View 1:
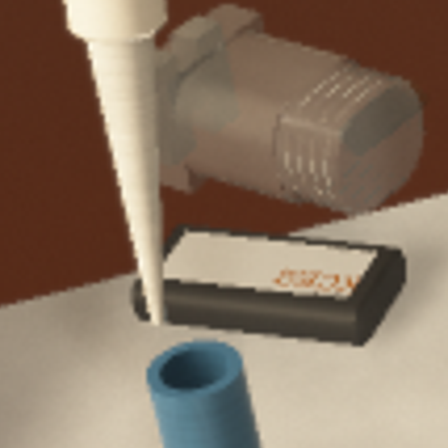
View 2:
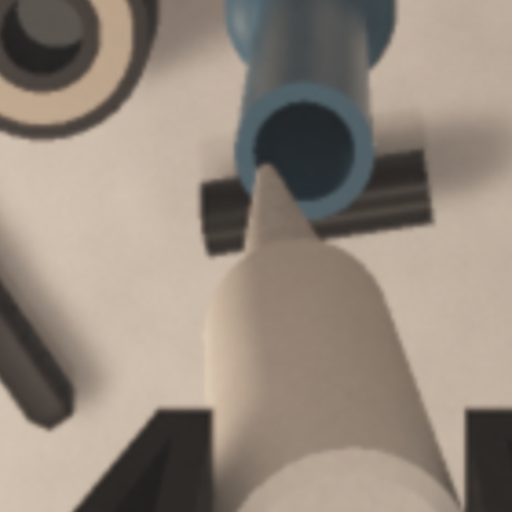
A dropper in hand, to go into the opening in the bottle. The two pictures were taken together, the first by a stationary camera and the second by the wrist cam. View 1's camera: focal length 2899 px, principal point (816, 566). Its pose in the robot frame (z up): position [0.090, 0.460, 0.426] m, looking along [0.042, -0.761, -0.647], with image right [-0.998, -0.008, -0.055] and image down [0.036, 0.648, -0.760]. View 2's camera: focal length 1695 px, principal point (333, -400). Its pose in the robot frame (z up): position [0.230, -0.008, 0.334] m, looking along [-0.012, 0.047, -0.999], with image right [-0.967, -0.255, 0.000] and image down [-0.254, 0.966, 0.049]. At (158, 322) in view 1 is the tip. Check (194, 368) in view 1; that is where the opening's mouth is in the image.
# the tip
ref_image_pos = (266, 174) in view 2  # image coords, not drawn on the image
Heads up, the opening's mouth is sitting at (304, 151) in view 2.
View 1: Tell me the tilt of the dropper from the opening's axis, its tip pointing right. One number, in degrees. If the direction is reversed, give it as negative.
-5

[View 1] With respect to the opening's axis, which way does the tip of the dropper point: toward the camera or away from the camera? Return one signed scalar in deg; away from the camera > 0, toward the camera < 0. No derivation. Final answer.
-8

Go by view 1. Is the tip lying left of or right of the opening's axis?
Left

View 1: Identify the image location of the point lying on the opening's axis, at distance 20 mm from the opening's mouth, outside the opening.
(171, 270)

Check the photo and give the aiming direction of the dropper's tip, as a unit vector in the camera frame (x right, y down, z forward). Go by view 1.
[0.00, 0.85, 0.52]

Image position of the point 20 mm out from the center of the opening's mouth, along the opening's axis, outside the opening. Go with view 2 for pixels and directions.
(300, 222)

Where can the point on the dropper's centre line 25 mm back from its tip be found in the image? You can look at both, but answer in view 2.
(278, 238)

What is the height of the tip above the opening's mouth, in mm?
9.8 mm

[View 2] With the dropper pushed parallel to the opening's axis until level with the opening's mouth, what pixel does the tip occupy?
(269, 141)

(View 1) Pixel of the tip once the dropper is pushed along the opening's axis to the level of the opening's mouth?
(170, 369)

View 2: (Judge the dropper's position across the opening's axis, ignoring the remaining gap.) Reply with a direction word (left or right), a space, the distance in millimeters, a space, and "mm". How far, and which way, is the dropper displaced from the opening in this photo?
left 4.1 mm
